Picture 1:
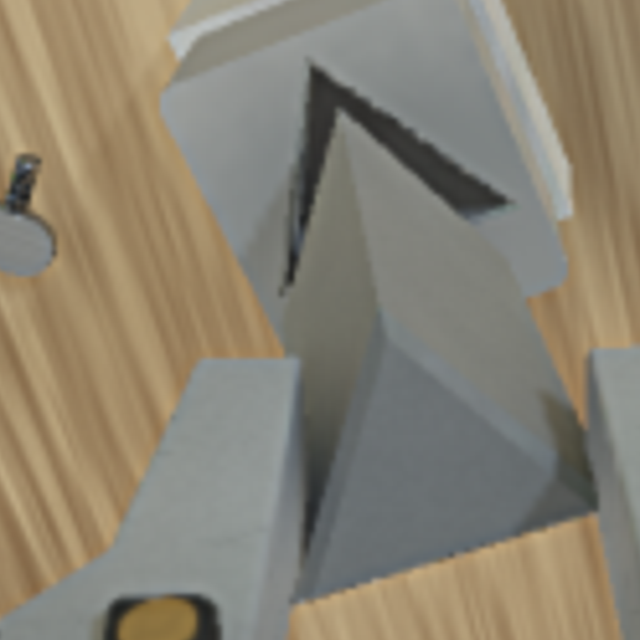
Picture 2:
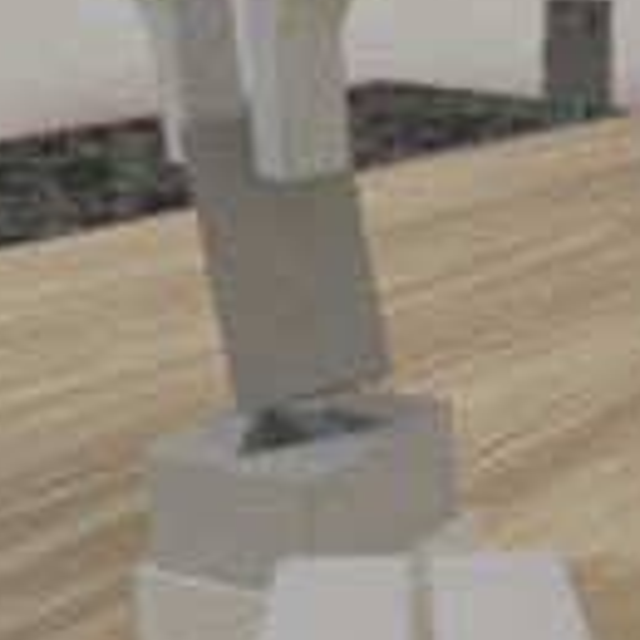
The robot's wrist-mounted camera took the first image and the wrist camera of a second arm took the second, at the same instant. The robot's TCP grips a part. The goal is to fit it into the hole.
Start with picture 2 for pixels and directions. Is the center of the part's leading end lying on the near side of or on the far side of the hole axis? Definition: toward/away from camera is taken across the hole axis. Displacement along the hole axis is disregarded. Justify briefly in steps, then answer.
Picture 2: tip at (306, 392), hole at (300, 425)
Picture 1: tip at (375, 227), hole at (368, 189)
Let g be the gap along the axis, d the offset away from picture 2's camera, and s the offset to the right in picture 2
s ≈ 1.8 mm
In picture 2 it looks 5.7 mm out along the axis: 0.95 g + 0.31 d = 5.7
In picture 1 it looks 1.3 mm across the axis (right is positive): 0.93 d - 0.36 s = 1.3
Solving: g = 5.3 mm, d = 2.1 mm
Final answer: Far side

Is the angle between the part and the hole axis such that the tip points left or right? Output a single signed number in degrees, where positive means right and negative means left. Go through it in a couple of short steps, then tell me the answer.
Tip at (306, 392)
50 mm back along its center line: (251, 116)
If it were straight, that would be at (277, 114)
The difference has a component of 26.1 px left
At about 5.75 px/mm, that's 26.1 / 5.75 = 4.5 mm
Its back end leans asin(4.5 / 50) = 5° that way, so its tip points right
Final answer: 5

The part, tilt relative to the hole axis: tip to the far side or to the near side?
Near side

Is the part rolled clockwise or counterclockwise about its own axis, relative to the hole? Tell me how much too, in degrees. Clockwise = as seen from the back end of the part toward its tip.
Clockwise, 8°

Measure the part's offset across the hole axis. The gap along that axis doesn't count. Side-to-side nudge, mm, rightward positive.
-1.8 mm
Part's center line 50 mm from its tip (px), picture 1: (431, 475)
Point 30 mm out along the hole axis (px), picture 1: (356, 312)
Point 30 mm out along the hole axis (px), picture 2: (282, 261)
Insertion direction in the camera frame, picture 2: [0.09, 0.98, 0.17]
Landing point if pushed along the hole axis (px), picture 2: (309, 420)
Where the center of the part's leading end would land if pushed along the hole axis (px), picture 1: (377, 208)
